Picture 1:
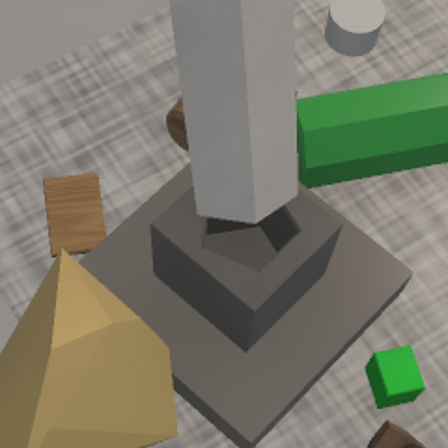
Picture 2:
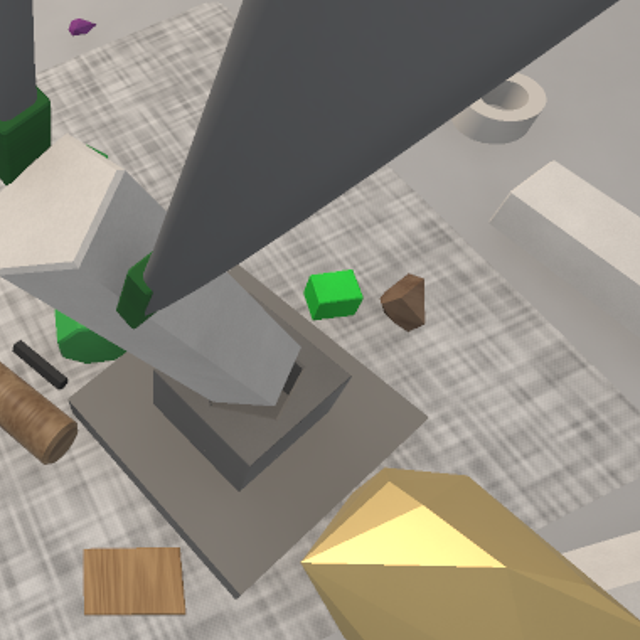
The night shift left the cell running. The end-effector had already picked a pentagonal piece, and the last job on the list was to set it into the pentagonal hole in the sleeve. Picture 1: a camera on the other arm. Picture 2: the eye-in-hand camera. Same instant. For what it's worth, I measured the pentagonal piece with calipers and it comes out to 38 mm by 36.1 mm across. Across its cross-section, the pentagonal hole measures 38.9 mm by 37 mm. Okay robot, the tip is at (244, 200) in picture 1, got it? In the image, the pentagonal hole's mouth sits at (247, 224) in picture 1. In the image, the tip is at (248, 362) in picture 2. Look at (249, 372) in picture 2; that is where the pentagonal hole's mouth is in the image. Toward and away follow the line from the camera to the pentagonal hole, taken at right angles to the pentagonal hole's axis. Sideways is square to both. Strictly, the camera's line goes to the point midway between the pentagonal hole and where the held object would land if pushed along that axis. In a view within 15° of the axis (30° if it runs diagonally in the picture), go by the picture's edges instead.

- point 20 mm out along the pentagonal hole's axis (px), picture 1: (251, 192)
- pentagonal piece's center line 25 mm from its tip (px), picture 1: (239, 133)
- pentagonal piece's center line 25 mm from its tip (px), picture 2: (222, 342)
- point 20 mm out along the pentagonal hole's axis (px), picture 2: (256, 350)
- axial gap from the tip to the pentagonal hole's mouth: 12.8 mm
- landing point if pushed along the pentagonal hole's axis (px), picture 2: (244, 376)
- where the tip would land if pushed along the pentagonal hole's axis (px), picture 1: (241, 219)
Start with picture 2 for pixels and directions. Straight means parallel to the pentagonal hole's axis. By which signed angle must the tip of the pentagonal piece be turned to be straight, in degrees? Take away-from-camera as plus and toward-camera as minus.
-16°
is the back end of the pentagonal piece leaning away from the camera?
no
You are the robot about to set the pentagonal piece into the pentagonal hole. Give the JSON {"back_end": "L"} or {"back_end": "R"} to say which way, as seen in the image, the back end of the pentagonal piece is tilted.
{"back_end": "L"}
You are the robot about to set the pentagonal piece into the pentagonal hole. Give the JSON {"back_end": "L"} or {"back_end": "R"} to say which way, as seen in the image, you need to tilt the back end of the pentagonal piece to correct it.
{"back_end": "R"}
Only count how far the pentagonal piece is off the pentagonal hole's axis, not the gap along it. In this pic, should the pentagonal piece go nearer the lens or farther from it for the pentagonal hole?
Farther
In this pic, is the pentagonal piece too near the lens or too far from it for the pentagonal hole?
Too near
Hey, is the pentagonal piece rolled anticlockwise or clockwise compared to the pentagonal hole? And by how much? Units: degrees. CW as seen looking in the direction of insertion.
0 degrees
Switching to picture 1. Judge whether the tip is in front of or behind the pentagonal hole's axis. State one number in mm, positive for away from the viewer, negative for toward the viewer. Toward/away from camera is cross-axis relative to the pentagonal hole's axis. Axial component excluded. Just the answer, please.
1.6
